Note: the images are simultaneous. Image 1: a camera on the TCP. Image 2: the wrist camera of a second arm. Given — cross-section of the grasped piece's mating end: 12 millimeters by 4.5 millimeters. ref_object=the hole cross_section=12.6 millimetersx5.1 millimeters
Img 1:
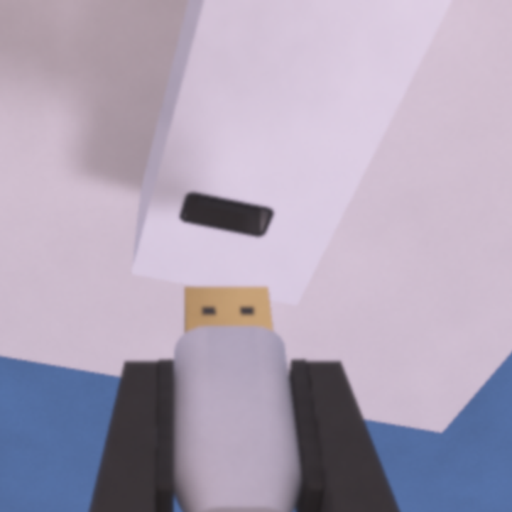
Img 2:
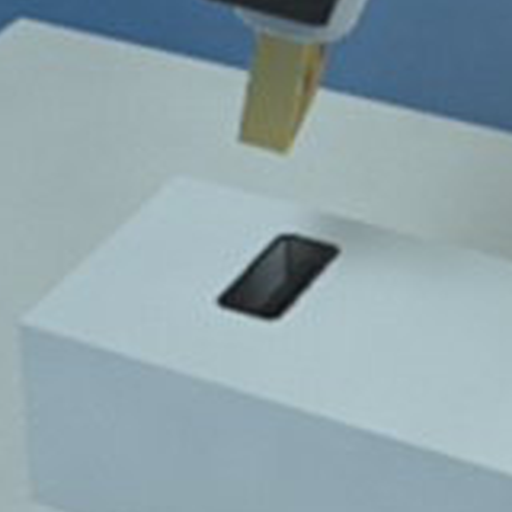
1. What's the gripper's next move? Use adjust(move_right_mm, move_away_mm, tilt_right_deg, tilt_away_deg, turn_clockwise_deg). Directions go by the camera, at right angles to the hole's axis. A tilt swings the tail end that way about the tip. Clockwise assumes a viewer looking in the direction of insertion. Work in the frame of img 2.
adjust(0.1, 0.3, -9, 5, 13)
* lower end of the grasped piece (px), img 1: x=225, y=297
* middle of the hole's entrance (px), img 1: x=226, y=214
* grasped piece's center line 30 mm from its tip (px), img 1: x=235, y=453
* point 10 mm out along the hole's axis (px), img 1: x=224, y=262
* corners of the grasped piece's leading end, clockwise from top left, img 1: x=184, y=285, x=268, y=285, x=266, y=309, x=184, y=309
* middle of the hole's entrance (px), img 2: x=279, y=275
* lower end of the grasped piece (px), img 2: x=278, y=113
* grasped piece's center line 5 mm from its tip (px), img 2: x=288, y=66
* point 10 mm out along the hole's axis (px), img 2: x=279, y=180
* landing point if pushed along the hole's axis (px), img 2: x=278, y=277
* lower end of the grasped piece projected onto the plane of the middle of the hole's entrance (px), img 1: x=228, y=214
